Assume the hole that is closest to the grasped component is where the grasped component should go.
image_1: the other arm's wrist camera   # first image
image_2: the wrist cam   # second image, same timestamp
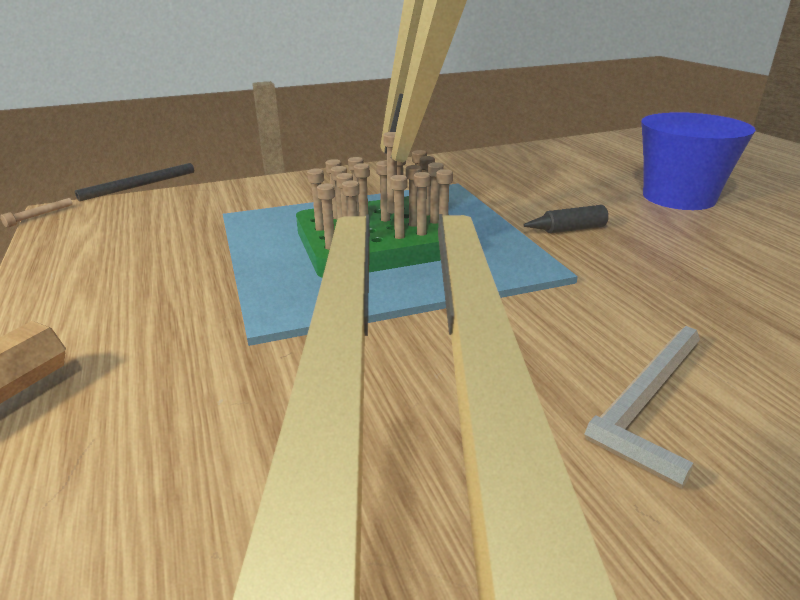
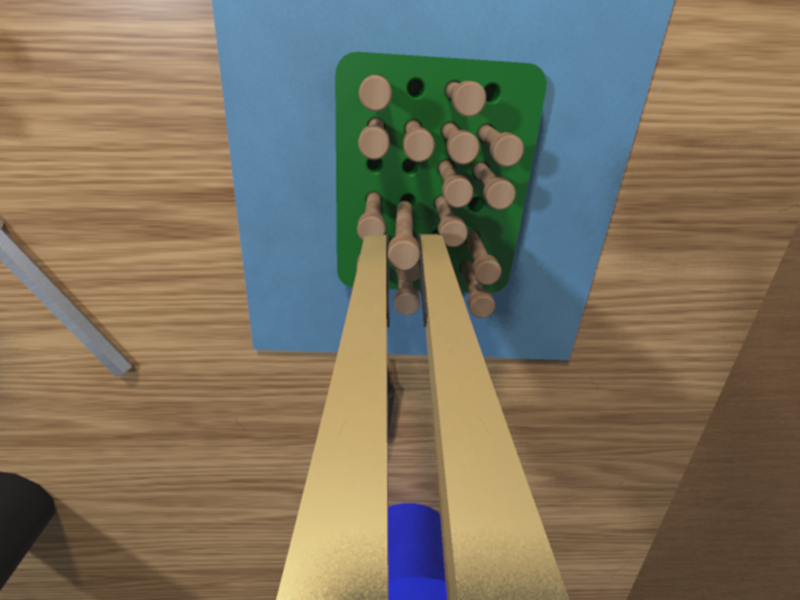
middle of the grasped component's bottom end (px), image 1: (392, 211)
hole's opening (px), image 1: (392, 227)
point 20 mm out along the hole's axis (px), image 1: (391, 194)
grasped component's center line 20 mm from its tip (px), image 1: (391, 178)
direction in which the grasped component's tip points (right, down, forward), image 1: [0.00, 0.84, 0.54]
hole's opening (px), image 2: (408, 201)
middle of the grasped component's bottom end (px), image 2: (404, 208)
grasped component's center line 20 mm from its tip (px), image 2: (404, 226)
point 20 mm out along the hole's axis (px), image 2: (410, 218)
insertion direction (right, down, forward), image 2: [-0.03, -0.48, 0.88]
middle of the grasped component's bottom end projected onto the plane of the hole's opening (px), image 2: (403, 200)
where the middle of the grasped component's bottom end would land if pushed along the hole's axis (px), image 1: (392, 228)
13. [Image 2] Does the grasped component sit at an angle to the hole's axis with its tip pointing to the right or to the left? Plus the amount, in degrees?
2 degrees right
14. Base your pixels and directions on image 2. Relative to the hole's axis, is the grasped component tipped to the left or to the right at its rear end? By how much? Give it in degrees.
2 degrees left
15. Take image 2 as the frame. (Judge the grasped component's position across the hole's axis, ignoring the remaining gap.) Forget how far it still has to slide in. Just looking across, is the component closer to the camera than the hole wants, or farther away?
closer
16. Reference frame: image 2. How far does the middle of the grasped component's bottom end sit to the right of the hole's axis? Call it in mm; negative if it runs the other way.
-1.7
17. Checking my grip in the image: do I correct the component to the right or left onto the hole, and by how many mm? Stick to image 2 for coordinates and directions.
Right, 1.7 mm
